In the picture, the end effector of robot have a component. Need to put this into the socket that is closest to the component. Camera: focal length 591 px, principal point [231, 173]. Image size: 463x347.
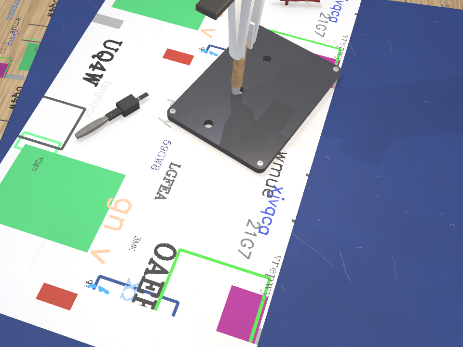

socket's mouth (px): [238, 89]
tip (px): [235, 91]
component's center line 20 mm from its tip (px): [237, 77]
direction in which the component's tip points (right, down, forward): [-0.07, 0.51, 0.86]
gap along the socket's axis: 0.3 mm
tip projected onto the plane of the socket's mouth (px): [235, 91]
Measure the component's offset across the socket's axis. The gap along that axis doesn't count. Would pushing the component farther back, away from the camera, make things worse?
No
